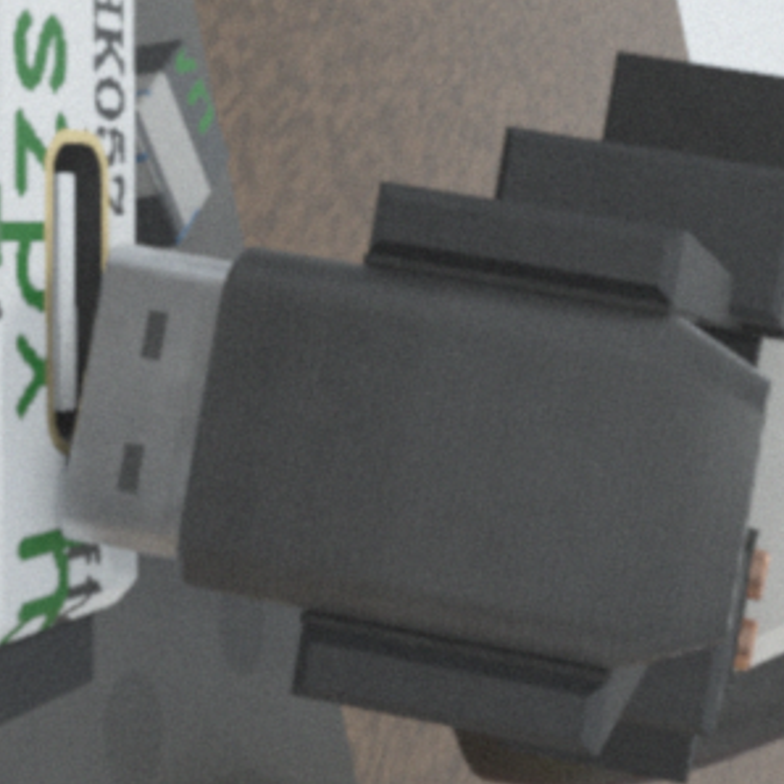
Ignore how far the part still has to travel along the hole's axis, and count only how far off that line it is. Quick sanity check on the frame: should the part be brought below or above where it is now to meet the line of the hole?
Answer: Above
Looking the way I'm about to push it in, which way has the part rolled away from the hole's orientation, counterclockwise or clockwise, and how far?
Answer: Clockwise, 4°.
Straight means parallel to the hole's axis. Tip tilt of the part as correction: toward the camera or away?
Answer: As correction, the tip should be tilted 9° away from the camera.
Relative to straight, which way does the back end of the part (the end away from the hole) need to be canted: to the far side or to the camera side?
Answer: Camera side
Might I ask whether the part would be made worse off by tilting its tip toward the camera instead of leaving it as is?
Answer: Yes
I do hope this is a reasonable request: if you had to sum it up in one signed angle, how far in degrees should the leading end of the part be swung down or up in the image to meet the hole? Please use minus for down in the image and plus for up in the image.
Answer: -9°
